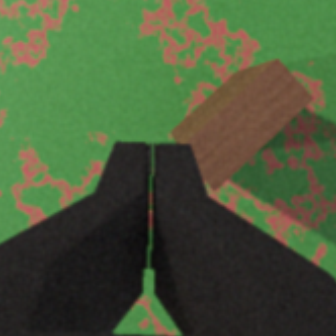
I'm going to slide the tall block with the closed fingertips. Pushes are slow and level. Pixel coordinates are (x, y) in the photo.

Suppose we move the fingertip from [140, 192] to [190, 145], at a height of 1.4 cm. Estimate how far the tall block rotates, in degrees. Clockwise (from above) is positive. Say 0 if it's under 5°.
0
